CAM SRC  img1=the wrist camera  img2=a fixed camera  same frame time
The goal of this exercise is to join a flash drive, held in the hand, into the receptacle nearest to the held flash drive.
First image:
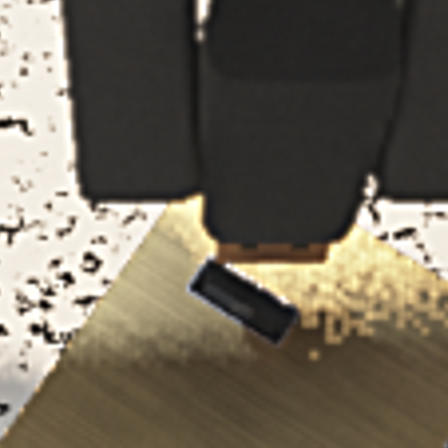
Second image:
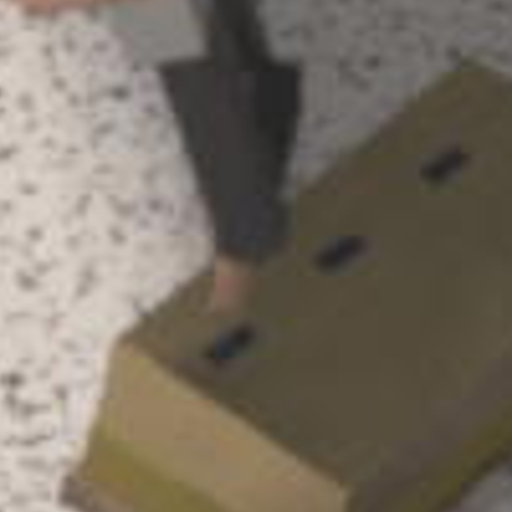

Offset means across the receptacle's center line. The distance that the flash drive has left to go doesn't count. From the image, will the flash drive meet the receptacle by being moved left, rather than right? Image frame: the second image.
No

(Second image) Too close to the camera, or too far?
Too far.

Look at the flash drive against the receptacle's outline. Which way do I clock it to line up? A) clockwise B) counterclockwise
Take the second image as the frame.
A

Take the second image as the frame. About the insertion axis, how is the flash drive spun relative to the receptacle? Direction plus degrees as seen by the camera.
CCW 33°

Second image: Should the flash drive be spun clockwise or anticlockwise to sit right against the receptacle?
clockwise
